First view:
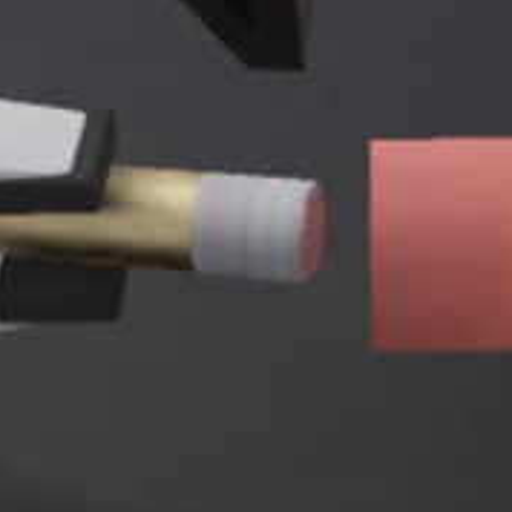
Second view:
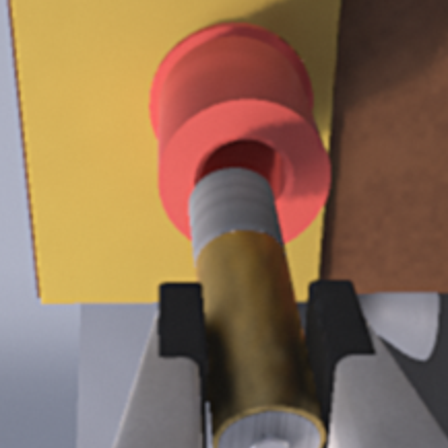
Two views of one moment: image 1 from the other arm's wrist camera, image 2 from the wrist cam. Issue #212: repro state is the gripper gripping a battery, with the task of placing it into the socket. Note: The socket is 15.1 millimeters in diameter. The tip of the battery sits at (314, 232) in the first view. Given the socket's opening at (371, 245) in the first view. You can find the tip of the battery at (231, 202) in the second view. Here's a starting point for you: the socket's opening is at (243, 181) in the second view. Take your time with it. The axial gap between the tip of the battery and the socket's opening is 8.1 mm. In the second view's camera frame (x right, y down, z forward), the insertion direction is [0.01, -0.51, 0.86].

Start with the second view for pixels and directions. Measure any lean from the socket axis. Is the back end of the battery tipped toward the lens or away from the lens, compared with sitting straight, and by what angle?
Away from the lens, 11°

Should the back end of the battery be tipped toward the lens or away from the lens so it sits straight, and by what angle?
Toward the lens, 11°

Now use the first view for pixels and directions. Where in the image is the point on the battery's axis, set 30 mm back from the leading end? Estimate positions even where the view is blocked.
(112, 215)

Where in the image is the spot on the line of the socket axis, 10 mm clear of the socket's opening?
(301, 246)

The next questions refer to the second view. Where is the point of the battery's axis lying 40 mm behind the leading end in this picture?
(259, 384)

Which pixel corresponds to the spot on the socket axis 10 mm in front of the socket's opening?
(248, 207)

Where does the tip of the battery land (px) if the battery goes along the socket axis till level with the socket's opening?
(228, 181)

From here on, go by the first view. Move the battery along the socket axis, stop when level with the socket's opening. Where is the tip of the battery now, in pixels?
(371, 231)
